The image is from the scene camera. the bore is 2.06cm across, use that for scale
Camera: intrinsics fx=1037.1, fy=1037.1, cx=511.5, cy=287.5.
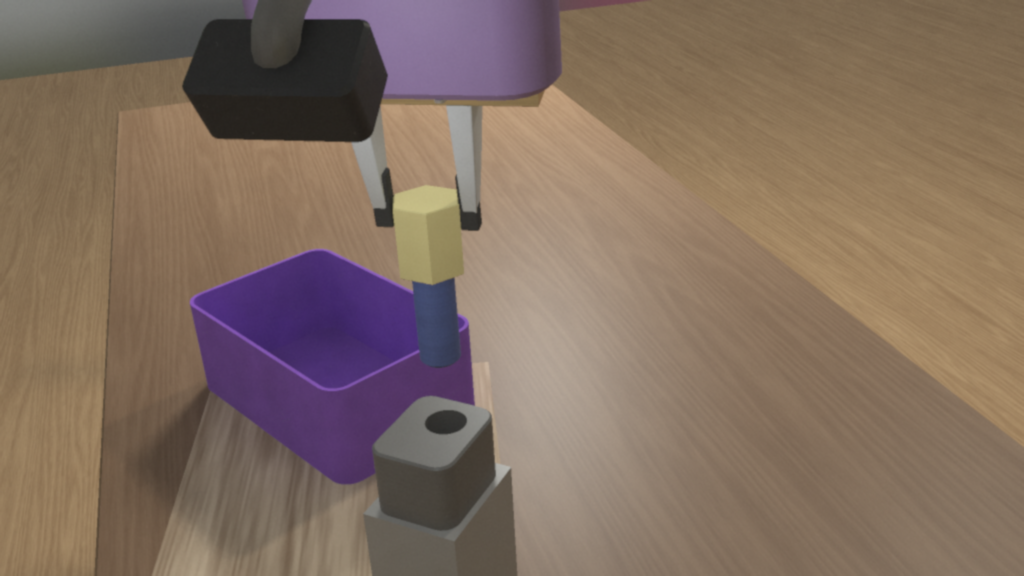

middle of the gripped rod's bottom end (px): [440, 358]
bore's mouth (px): [445, 421]
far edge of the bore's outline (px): [444, 410]
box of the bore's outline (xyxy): [424, 409, 467, 434]
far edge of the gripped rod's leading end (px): [439, 350]
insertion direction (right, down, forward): [0.05, 0.88, 0.46]
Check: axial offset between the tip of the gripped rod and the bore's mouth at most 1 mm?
no
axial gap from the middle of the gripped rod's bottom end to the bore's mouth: 35.3 mm
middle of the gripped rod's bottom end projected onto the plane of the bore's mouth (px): [446, 421]
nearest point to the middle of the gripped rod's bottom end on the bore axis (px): [440, 359]
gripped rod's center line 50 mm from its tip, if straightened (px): [431, 263]
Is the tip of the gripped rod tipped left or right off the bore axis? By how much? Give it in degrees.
0°
